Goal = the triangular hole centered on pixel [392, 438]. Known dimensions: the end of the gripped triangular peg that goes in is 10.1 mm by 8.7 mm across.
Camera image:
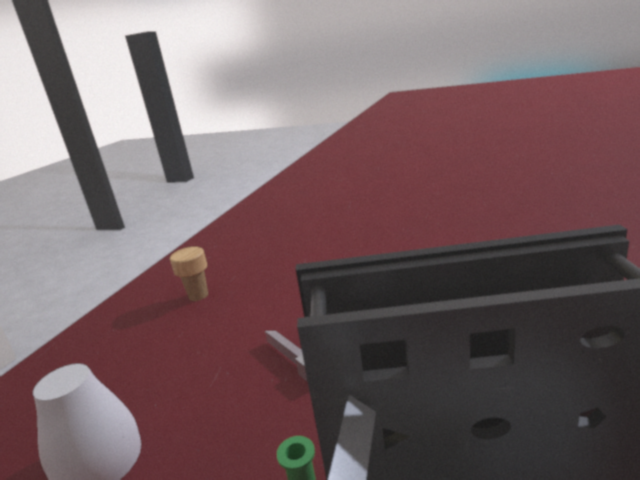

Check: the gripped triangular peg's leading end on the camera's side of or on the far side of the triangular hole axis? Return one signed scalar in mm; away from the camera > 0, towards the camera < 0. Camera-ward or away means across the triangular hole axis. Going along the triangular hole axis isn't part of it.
-15.9

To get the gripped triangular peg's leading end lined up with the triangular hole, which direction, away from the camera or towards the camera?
Away

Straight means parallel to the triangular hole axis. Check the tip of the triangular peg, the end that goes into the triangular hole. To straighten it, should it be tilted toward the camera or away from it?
Toward the camera

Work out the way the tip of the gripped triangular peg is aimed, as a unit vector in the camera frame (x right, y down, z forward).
[0.21, -0.32, 0.92]

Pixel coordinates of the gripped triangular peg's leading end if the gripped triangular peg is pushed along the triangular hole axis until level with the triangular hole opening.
(357, 405)

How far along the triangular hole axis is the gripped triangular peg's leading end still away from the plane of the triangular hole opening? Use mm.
1.0 mm

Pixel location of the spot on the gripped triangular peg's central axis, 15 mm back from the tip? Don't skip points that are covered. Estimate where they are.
(350, 442)

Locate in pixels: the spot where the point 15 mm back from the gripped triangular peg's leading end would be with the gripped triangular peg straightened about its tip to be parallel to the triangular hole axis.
(361, 446)

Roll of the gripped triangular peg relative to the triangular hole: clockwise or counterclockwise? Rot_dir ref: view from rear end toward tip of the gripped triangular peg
Clockwise

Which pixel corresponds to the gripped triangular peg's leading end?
(357, 407)

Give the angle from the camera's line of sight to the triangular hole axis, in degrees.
48

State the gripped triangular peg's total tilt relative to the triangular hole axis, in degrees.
13
